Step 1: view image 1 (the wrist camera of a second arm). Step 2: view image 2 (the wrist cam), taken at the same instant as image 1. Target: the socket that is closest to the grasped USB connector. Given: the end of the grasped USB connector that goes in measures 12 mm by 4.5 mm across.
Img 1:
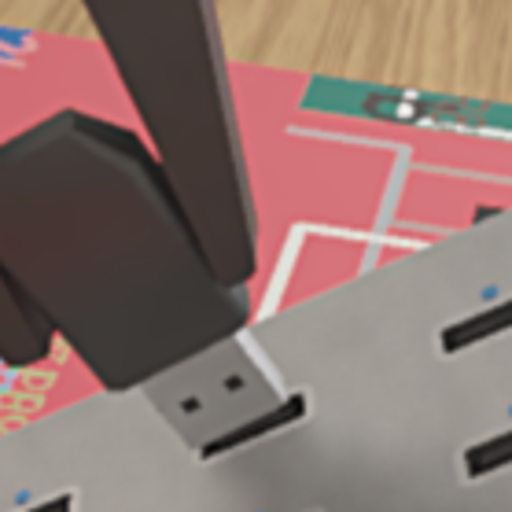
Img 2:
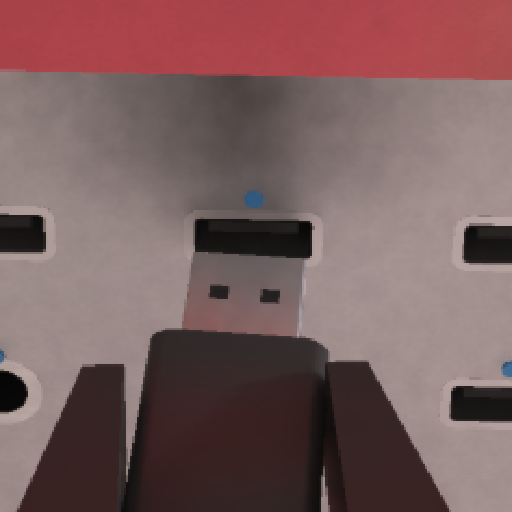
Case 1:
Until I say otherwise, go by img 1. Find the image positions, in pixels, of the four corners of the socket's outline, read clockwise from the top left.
(200, 435), (304, 390), (306, 416), (201, 462)
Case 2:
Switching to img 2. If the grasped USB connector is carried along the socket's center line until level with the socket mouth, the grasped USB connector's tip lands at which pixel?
(249, 250)
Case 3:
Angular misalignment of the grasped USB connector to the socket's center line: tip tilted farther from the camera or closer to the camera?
Closer
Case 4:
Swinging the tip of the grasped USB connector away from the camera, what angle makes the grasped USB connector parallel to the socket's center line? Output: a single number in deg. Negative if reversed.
7
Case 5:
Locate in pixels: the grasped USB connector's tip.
(249, 268)
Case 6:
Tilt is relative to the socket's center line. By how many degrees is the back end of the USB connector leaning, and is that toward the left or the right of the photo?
4°, toward the left.
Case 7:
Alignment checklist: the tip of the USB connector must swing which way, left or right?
left
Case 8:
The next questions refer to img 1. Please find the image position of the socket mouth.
(252, 425)
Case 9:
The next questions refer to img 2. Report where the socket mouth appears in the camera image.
(253, 238)
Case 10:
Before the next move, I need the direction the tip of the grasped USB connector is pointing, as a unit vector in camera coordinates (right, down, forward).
[0.10, -0.55, 0.83]
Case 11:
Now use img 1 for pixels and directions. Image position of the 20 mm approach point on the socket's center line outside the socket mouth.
(166, 283)
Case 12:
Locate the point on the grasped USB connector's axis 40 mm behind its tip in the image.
(27, 145)
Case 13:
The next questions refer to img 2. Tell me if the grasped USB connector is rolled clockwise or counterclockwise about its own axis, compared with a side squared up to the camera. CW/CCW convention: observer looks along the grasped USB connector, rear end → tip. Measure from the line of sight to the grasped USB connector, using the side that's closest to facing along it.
Counterclockwise
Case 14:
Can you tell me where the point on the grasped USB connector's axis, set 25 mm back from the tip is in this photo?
(227, 465)
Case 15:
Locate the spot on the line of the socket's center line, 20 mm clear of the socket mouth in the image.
(250, 371)
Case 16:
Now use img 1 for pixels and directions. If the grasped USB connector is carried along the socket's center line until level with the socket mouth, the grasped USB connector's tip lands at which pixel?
(249, 435)
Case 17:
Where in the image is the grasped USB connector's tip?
(237, 415)
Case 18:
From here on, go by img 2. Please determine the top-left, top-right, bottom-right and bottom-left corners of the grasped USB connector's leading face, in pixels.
(193, 249), (305, 257), (304, 286), (193, 279)
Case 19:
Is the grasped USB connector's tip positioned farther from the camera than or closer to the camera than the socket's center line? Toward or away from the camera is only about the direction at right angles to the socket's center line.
Farther
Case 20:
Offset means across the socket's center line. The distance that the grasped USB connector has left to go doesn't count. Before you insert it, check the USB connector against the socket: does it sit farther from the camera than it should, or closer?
Farther
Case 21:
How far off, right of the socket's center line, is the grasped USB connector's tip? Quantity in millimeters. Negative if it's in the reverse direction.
-0.4
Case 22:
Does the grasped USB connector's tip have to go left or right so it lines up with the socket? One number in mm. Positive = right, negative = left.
0.4
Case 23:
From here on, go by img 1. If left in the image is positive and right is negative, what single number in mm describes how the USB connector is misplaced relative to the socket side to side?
+0.8 mm
